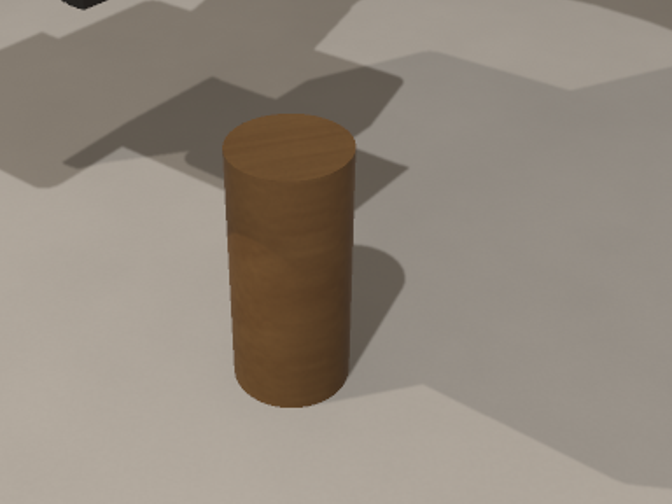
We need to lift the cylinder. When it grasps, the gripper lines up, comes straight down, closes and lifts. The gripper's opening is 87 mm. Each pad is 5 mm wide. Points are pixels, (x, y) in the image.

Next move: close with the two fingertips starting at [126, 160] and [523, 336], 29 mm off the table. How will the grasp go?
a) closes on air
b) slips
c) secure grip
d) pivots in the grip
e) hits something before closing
c
